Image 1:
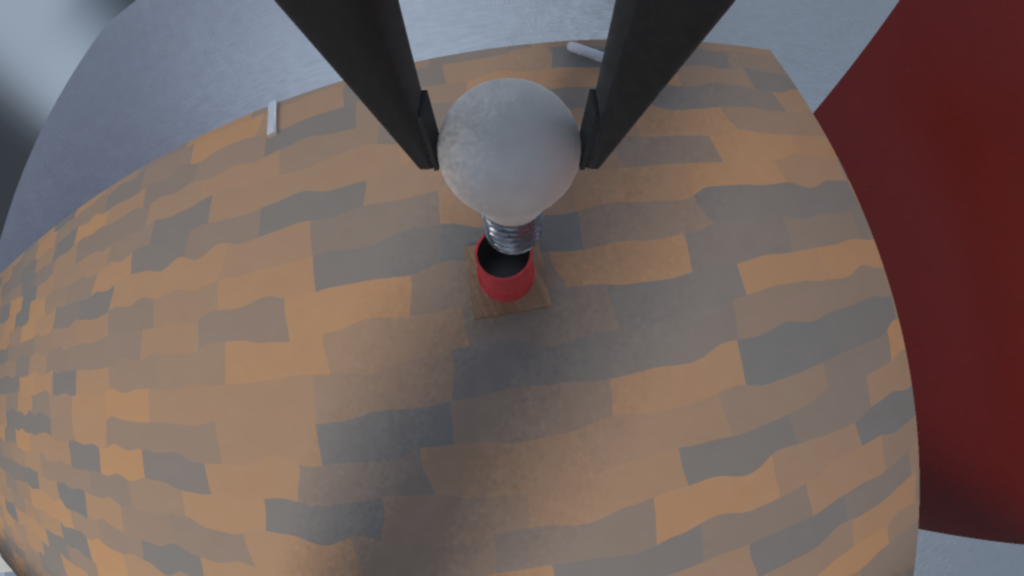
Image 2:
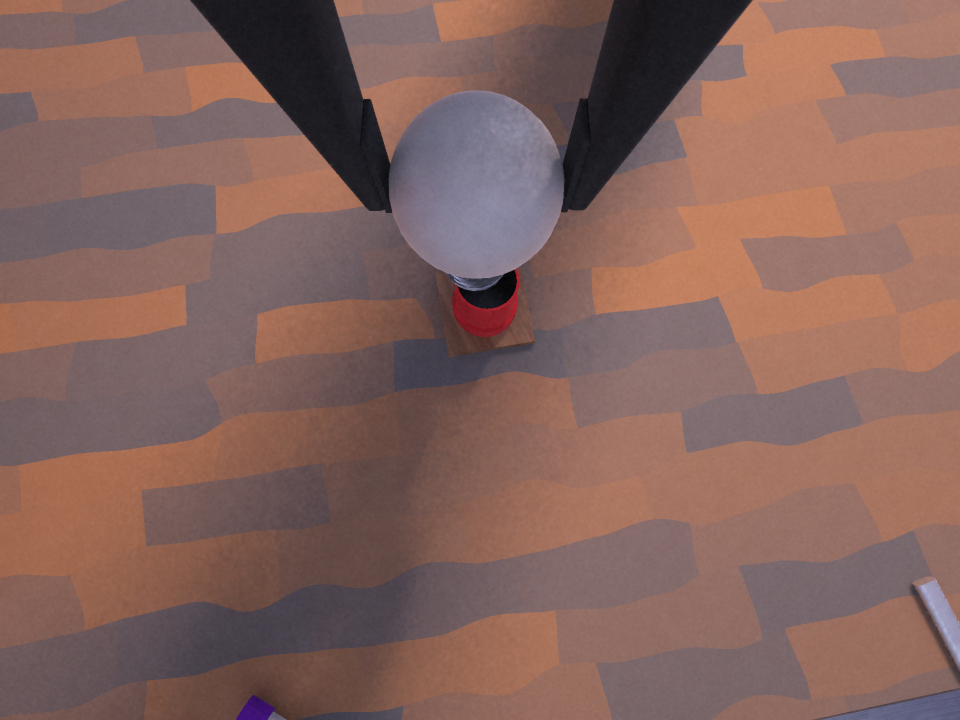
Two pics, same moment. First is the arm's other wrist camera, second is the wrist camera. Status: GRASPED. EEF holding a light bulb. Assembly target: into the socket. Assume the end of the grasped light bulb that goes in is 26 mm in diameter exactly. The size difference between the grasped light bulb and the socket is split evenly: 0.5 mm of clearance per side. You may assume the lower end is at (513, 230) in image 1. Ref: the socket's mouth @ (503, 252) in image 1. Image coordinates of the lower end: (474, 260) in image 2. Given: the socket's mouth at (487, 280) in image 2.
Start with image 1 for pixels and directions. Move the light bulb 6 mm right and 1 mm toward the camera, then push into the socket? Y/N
No. That move goes the wrong way. Tilt the light bulb's top 5 degrees toward the camera, pivoting on its lower end. Move the light bulb 6 mm left and 1 mm toward the camera. Then slide it straight in.
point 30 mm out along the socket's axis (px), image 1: (500, 227)
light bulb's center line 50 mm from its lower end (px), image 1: (509, 158)
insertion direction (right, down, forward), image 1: [0.03, 0.29, 0.96]
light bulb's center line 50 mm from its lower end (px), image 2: (476, 200)
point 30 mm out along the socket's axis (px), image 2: (489, 250)
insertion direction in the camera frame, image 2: [-0.02, 0.22, 0.98]
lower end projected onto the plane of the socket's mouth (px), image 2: (474, 283)
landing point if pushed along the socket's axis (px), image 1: (514, 250)

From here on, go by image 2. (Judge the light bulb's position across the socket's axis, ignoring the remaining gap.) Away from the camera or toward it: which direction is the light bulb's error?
Toward the camera.
